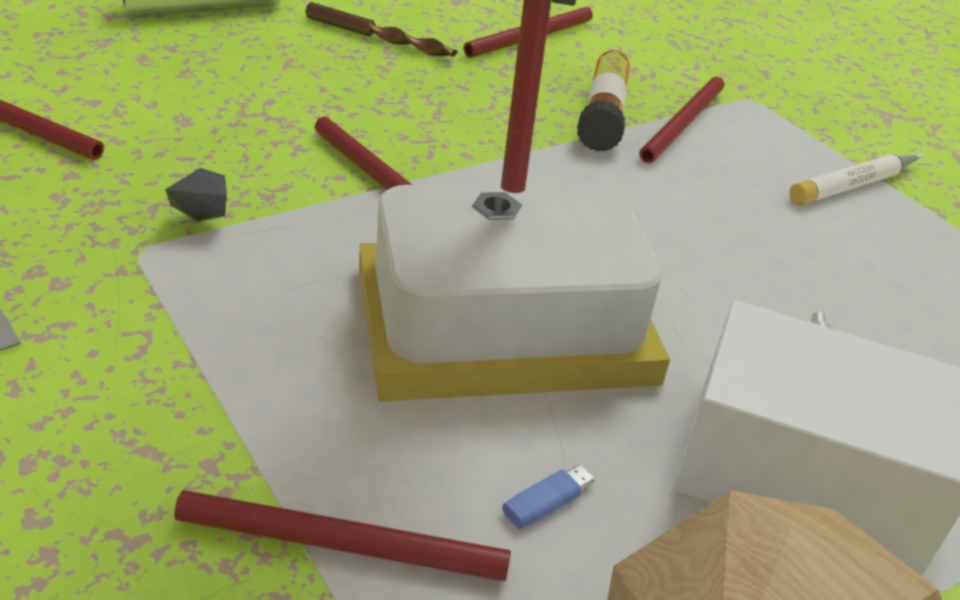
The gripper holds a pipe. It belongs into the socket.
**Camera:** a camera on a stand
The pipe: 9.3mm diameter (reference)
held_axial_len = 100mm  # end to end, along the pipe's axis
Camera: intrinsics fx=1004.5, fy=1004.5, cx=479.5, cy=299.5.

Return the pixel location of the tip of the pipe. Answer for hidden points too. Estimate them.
[512, 187]
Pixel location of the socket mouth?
[497, 203]
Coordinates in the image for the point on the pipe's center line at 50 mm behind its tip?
[530, 54]
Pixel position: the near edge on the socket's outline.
[496, 211]
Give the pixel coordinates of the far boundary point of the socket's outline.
[498, 196]
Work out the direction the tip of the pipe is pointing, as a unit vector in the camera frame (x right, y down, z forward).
[-0.10, 0.83, 0.55]
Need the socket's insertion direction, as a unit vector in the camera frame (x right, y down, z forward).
[-0.10, 0.78, 0.62]
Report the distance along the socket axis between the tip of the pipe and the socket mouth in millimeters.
9.8 mm
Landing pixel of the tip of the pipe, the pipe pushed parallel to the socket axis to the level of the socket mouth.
[509, 209]
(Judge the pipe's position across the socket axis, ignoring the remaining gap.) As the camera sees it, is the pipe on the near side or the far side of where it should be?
the near side
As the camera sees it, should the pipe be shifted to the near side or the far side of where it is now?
the far side
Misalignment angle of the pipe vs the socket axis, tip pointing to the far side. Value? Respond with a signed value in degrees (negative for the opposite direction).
-5
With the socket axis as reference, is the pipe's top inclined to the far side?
yes
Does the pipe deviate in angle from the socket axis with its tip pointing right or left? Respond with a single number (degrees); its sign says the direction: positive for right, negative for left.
0
